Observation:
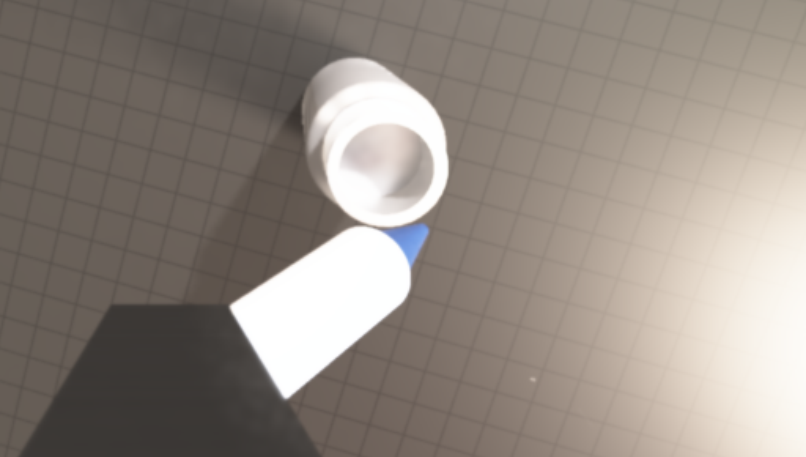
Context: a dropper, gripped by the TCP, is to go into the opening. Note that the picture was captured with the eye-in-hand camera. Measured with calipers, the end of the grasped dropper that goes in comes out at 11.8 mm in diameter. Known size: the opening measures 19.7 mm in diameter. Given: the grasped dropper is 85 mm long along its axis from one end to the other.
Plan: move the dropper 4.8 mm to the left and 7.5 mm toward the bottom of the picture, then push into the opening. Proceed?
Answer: No. That move goes the wrong way. Swing the dropper's rear end 32 deg to the right and 8 deg toward the top of the picture, pivoting on its tip. Shift the dropper 4.8 mm to the left and 7.5 mm toward the top of the picture. Then push it straight in.
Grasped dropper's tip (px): (422, 229)
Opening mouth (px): (386, 169)
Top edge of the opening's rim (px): (388, 122)
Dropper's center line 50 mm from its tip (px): (270, 341)

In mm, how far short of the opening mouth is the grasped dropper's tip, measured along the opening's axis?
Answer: Unclear from nearly end-on: probably 12 to 32 mm. A side view would settle it.
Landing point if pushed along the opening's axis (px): (408, 205)
